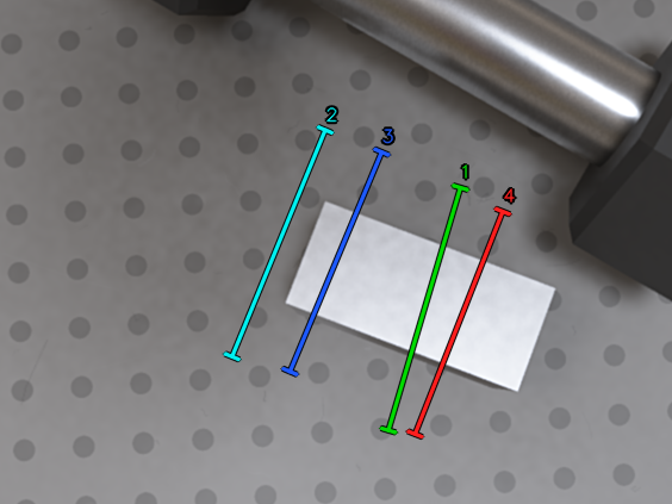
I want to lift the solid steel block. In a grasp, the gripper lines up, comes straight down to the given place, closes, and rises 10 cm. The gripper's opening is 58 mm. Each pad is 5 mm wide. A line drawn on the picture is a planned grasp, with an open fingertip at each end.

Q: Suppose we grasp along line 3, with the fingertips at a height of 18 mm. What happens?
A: It's held firmly, and lifts cleanly.
